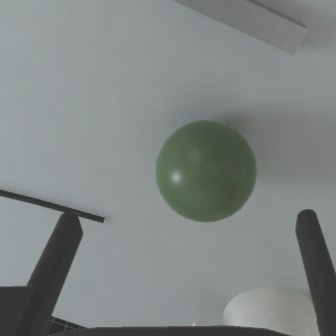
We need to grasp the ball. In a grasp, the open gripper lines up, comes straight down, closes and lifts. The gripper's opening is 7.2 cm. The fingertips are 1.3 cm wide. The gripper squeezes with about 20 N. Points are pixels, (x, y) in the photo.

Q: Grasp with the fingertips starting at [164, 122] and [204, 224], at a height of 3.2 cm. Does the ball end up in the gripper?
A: Yes
